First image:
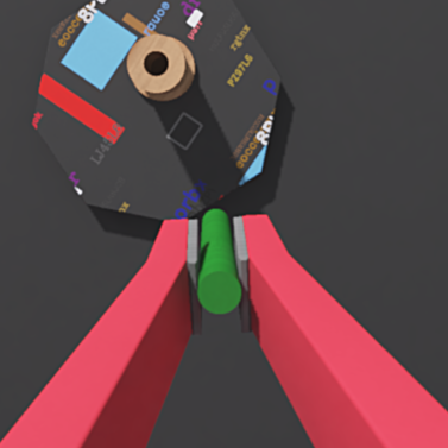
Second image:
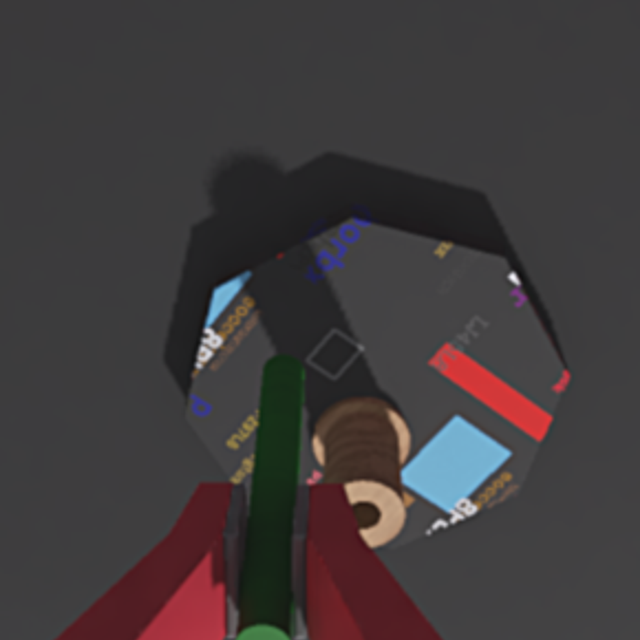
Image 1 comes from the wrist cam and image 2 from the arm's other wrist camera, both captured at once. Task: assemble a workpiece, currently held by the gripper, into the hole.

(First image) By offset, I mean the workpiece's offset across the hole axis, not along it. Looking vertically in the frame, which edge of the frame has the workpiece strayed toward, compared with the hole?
The bottom edge
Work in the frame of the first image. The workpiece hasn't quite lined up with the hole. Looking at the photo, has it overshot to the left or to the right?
It has overshot to the right.
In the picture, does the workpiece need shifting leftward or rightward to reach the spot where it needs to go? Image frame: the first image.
It needs shifting leftward.
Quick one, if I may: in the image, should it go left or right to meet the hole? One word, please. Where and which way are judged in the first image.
left
